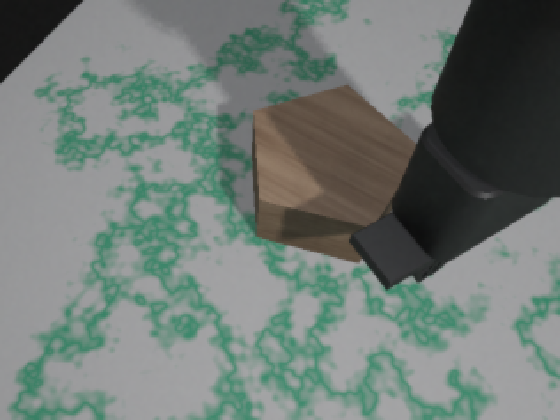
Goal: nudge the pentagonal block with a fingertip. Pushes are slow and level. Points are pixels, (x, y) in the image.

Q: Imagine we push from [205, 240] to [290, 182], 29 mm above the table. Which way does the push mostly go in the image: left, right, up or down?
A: right

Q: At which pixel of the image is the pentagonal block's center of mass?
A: [326, 172]

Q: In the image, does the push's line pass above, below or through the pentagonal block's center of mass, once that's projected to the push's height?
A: Through it

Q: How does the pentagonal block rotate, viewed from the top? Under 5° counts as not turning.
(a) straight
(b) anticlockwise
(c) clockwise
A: a
